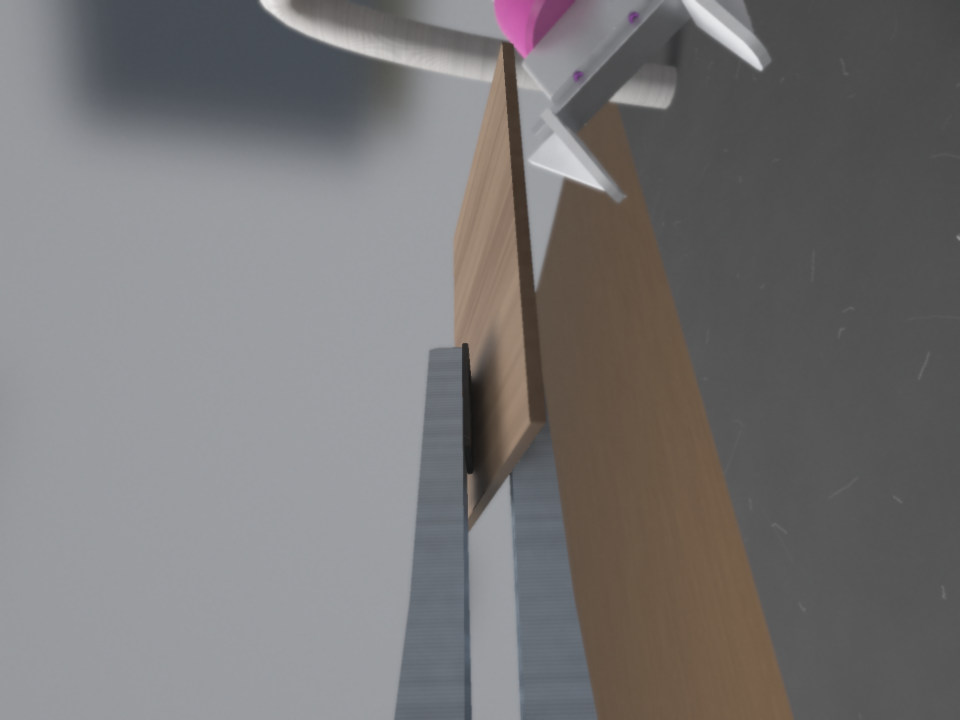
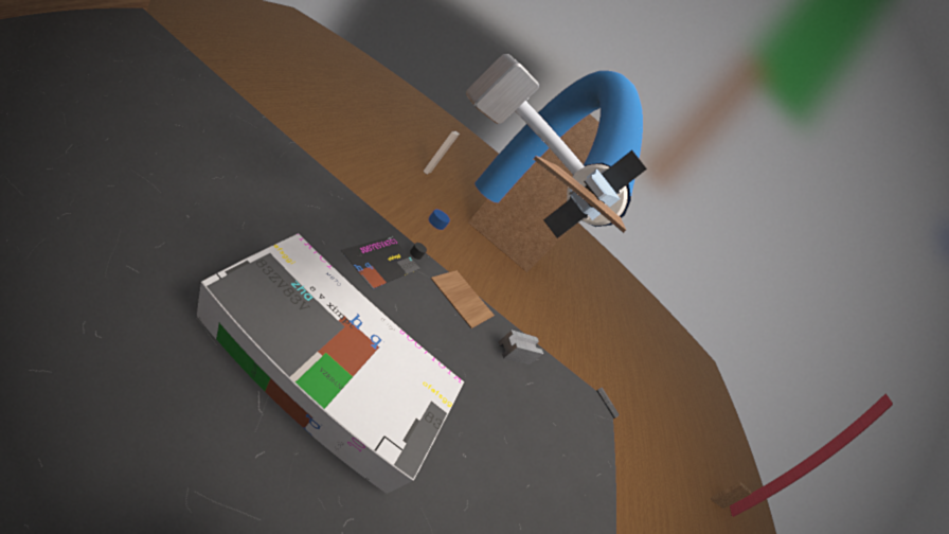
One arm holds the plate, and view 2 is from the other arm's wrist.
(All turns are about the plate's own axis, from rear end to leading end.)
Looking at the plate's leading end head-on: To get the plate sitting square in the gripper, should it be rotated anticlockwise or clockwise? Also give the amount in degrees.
13° clockwise
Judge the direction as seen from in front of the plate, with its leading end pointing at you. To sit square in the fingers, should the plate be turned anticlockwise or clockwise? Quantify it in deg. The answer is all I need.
13° clockwise
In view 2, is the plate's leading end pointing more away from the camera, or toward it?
toward
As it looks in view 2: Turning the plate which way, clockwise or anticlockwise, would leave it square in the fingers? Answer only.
clockwise
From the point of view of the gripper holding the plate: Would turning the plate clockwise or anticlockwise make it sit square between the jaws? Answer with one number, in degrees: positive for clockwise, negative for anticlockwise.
-13
